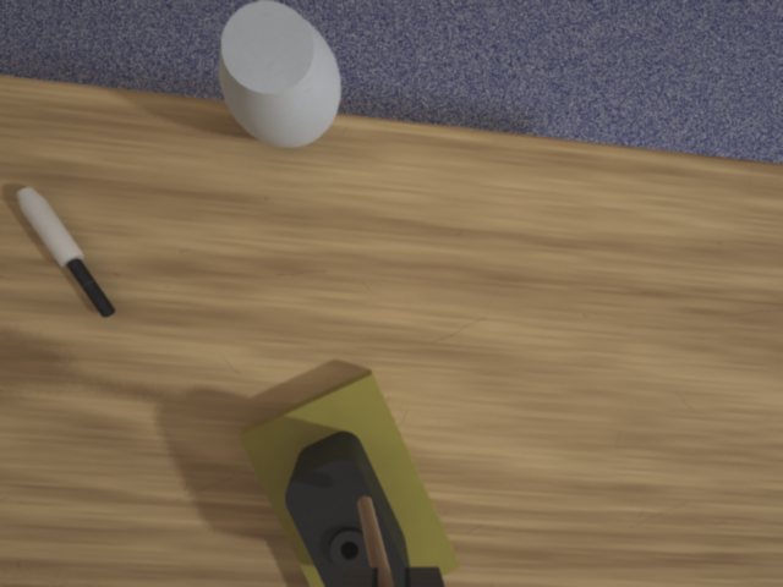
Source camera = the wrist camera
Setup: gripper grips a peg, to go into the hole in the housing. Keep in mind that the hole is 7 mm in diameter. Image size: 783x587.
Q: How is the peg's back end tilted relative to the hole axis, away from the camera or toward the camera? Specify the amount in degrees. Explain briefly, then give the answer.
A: If it were straight, the peg would be seen about 25° from end-on
It's seen about 28° from end-on
Its back end leans 28 - 25 = 3° away from the camera, so its tip points toward the camera
=> Away, 3°
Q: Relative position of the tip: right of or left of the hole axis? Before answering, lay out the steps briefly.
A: Tip at (364, 502), hole at (348, 550)
Gap along the axis ≈ 7.7 mm
Pushed straight in, it lands at (364, 493)
Its miss has a component of 15.1 px right
Scale that way ≈ 2.57 px/mm
Offset = 15.1 / 2.57 = 5.9 mm
=> Right
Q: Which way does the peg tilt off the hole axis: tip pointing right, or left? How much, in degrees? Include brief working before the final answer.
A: Tip at (364, 502)
30 mm back along its center line: (375, 550)
If it were straight, that would be at (365, 546)
The difference has a component of 10.0 px right
At about 3.19 px/mm, that's 10.0 / 3.19 = 3.1 mm
Its back end leans asin(3.1 / 30) = 6° that way, so its tip points left
=> Left, 6°
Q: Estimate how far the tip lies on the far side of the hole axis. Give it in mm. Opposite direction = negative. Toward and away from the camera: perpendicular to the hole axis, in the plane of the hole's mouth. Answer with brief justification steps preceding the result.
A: Tip at (364, 502), hole at (348, 550)
Gap along the axis ≈ 7.7 mm
Pushed straight in, it lands at (364, 493)
Its miss has a component of 56.7 px toward the camera
Scale that way ≈ 2.53 px/mm
Offset = 56.7 / 2.53 = 22.4 mm
=> -22.4
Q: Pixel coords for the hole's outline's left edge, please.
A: (339, 551)
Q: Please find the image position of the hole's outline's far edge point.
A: (348, 559)
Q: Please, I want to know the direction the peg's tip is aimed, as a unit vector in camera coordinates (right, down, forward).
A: [-0.17, -0.08, 0.98]
